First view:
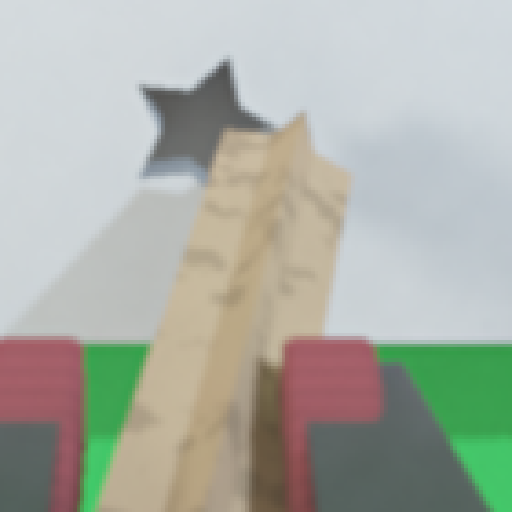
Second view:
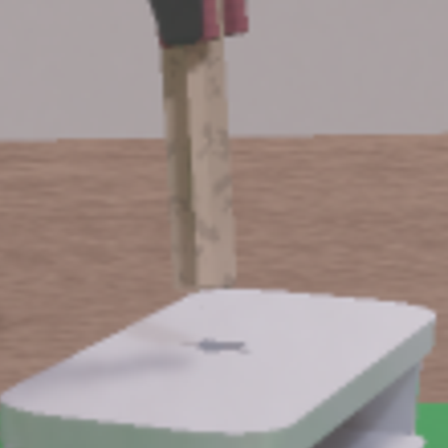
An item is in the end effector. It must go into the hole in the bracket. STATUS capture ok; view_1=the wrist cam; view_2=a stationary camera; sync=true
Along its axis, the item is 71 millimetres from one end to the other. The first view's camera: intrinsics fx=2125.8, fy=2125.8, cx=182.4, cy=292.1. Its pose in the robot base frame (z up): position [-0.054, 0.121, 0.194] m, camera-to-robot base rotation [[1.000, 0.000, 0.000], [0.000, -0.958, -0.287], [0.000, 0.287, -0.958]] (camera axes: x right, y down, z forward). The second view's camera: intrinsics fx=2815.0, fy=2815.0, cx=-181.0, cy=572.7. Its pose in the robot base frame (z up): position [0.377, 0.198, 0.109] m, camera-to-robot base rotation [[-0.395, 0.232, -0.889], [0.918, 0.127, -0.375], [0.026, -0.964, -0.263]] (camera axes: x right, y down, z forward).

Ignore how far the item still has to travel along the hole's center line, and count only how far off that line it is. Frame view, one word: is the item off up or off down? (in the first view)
down
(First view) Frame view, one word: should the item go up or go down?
up
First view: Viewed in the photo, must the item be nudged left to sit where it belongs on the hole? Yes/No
Yes
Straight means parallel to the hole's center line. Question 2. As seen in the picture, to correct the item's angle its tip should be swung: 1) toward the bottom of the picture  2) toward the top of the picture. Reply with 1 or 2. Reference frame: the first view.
1
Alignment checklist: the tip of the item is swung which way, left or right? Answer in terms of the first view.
right
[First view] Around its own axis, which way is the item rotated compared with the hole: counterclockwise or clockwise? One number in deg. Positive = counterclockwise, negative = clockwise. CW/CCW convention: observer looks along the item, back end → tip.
0
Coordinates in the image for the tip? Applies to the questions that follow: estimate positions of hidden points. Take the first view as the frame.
x=283, y=168
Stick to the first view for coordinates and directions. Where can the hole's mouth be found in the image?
x=204, y=132
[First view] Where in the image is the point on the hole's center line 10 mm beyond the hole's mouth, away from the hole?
x=205, y=160
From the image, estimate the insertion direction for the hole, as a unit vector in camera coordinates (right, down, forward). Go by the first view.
[0.00, -0.29, 0.96]
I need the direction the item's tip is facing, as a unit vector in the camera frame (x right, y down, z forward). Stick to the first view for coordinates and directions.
[0.14, -0.43, 0.89]
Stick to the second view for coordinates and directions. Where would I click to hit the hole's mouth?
x=218, y=346
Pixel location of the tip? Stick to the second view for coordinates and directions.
x=208, y=289
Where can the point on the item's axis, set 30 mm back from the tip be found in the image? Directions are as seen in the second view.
x=197, y=95
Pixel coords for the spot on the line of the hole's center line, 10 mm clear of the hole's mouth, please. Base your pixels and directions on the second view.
x=221, y=283
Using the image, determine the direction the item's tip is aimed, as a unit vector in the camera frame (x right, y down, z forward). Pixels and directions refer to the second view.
[0.06, 1.00, 0.07]
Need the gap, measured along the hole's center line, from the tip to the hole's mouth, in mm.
10 mm
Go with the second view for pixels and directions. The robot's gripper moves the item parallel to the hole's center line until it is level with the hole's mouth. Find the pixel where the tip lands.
x=204, y=351
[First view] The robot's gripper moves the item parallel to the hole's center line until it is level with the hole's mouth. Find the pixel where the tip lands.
x=277, y=139
